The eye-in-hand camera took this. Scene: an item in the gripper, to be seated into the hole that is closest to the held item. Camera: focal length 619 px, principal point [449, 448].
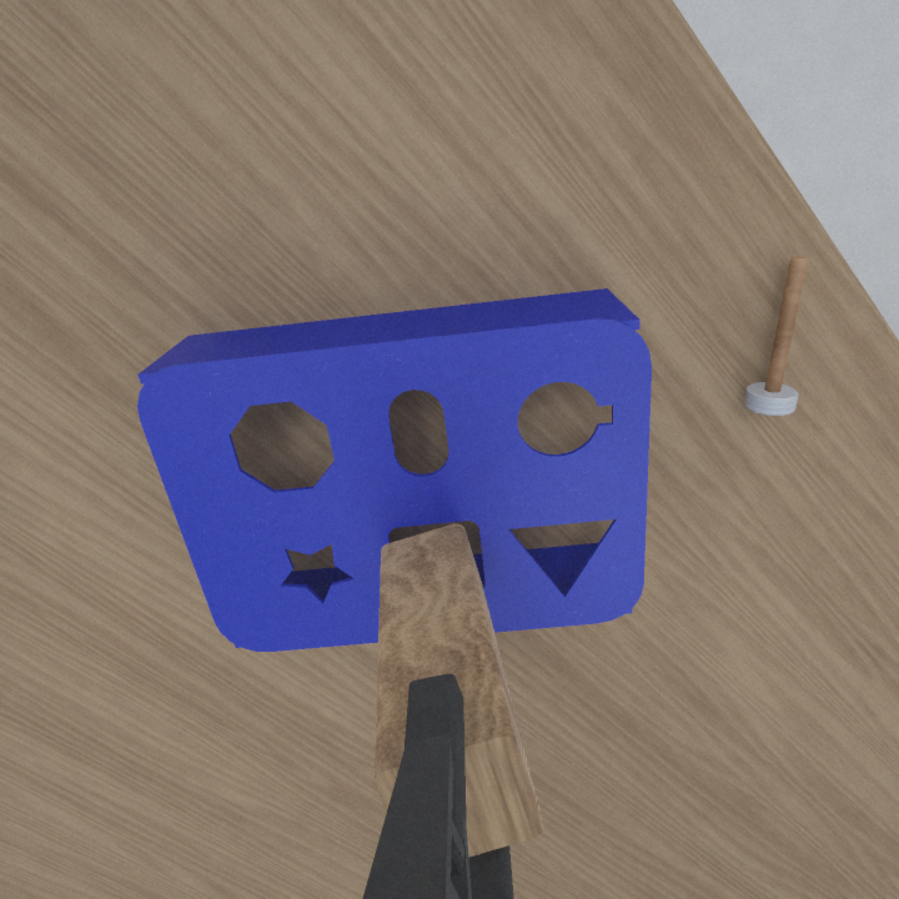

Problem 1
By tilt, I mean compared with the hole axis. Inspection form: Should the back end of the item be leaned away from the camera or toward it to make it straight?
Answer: The back end should be leaned 7.0° away from the camera.

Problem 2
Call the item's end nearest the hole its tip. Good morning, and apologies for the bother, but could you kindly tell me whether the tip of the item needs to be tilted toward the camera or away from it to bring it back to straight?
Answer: Toward

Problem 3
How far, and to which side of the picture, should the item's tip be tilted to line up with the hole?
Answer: 4.8° to the right

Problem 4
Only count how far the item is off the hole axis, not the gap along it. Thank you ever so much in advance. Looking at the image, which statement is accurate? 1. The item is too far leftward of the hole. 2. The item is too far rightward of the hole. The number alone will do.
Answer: 1

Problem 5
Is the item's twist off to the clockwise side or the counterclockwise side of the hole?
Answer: counterclockwise

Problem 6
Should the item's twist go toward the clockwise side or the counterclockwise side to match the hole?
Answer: clockwise
